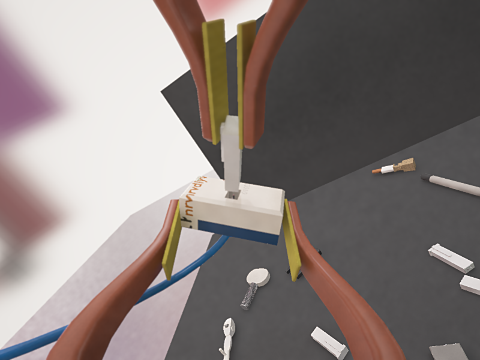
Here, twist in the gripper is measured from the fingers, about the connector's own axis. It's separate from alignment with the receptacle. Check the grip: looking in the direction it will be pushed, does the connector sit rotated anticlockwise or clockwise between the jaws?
It sits rotated anticlockwise between the jaws.

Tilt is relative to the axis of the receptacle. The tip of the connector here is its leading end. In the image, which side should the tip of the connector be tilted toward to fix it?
Left

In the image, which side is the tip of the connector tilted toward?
Right

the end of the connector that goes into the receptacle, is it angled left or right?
right

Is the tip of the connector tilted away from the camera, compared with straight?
Yes

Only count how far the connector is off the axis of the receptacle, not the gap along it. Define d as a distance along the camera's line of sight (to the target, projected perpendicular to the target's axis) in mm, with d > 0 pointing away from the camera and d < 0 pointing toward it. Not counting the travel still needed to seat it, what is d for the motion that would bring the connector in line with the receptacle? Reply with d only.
3.0

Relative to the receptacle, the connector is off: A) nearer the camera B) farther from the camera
A

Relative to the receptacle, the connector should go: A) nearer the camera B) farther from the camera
B
